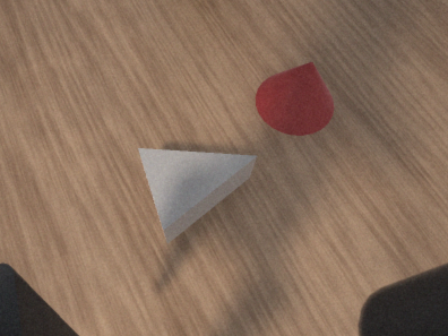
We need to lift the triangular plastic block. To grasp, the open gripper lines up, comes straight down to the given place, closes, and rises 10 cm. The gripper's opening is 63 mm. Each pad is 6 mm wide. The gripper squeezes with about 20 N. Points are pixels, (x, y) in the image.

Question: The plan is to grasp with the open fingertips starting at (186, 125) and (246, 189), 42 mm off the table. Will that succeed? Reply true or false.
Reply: false
